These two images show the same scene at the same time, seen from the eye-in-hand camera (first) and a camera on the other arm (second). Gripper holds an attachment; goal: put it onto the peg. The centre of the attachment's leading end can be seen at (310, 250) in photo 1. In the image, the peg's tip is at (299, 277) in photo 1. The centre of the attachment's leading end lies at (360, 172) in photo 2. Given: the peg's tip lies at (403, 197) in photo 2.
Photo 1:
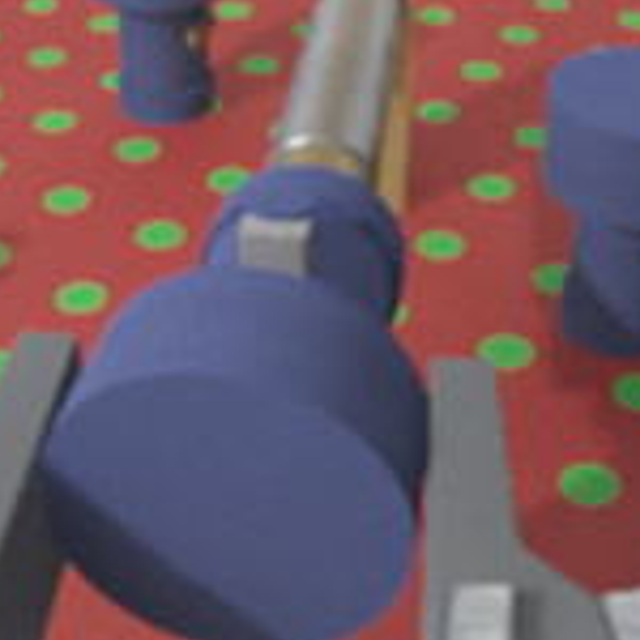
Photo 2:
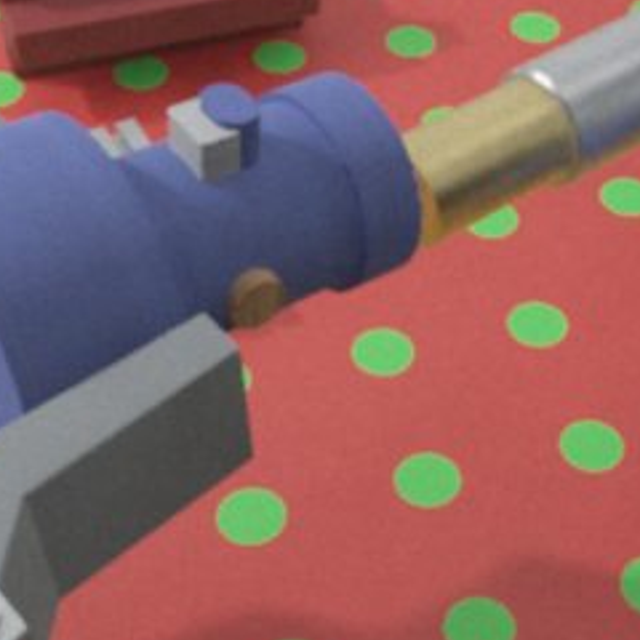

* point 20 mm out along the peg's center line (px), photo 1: (281, 357)
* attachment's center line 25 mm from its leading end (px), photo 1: (278, 349)
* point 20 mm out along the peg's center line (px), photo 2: (293, 253)
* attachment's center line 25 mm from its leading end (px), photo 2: (201, 234)
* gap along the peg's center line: 10.7 mm
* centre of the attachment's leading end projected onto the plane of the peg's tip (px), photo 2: (420, 143)
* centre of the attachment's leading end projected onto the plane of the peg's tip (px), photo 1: (318, 211)
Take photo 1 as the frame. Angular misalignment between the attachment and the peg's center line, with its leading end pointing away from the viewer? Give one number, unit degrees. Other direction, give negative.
3
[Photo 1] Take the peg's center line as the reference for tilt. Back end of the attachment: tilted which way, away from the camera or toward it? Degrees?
Toward the camera, 3°
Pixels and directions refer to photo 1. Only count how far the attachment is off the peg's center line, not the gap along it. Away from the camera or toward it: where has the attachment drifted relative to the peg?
Toward it
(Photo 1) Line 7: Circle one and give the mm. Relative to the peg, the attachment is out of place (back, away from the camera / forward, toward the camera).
Forward, toward the camera, 13.1 mm
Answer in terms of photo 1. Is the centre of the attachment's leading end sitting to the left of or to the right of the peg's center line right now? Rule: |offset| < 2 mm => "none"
none
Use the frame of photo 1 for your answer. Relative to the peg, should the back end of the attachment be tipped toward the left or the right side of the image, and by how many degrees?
Toward the right side, 3 degrees
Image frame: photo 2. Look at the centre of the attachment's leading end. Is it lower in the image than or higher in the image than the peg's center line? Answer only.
higher
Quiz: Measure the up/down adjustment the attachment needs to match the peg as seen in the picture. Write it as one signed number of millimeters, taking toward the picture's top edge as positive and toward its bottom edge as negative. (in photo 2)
-5.9 mm
